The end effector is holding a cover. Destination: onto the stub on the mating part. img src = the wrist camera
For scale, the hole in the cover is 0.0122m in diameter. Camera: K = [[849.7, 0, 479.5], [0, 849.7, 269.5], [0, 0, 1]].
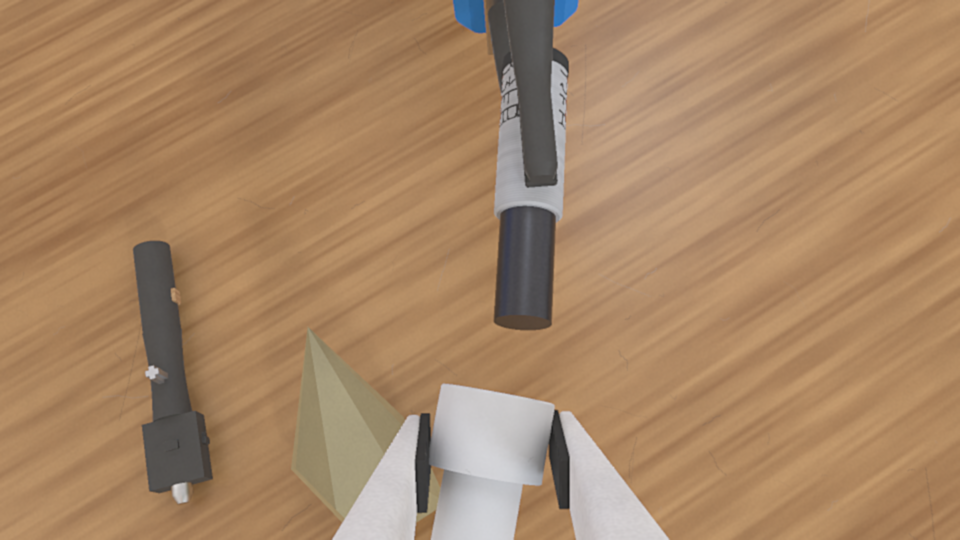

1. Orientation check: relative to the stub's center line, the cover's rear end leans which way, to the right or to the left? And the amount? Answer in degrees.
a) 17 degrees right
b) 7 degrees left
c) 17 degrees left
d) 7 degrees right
b
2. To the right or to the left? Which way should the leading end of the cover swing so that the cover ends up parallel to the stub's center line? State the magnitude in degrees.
7 degrees left
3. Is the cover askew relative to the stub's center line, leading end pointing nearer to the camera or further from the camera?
nearer
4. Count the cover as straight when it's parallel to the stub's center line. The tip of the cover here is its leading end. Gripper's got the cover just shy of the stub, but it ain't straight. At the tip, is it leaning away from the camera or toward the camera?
Toward
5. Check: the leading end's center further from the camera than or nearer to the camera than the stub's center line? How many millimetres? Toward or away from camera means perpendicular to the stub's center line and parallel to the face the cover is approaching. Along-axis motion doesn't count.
4.6 mm further
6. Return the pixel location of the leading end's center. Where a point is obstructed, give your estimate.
(498, 394)
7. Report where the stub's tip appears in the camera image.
(522, 322)
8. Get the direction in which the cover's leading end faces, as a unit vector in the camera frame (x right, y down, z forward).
[0.18, -0.97, 0.16]
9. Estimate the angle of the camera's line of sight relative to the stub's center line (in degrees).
75
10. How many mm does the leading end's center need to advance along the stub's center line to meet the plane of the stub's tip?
13.9 mm
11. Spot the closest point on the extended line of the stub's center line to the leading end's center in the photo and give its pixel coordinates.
(519, 391)
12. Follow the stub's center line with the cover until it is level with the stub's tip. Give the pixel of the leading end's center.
(502, 327)
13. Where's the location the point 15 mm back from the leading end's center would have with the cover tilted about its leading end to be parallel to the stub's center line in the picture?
(493, 469)
